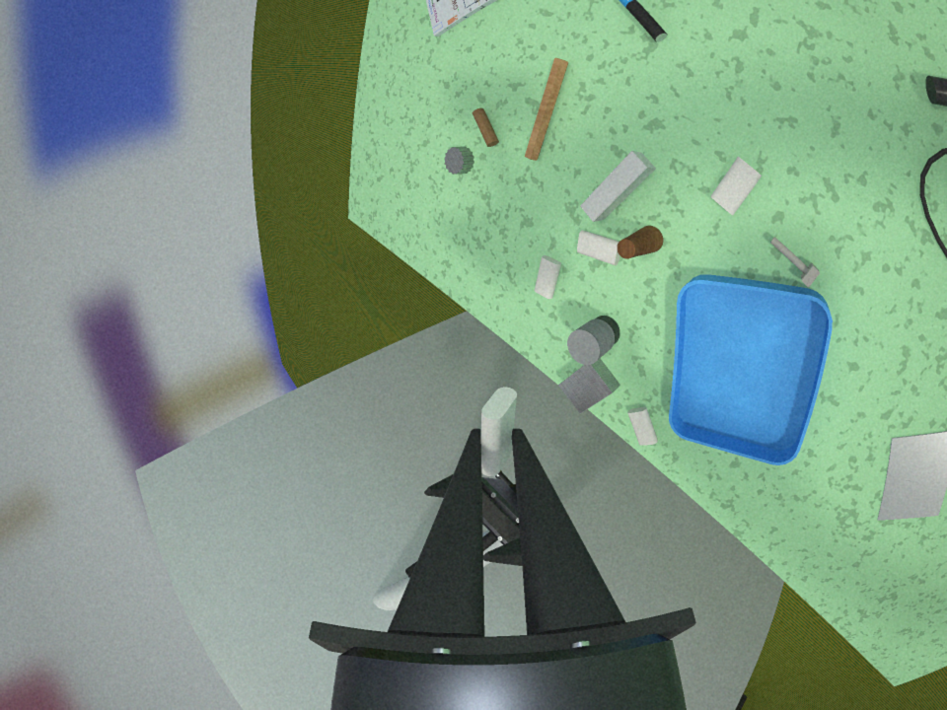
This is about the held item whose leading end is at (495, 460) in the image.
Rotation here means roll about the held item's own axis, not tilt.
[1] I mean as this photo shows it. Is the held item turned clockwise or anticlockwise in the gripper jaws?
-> clockwise
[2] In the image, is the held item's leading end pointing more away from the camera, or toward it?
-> away
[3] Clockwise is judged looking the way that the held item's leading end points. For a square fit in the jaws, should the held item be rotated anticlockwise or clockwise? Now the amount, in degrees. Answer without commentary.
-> anticlockwise, 29 deg
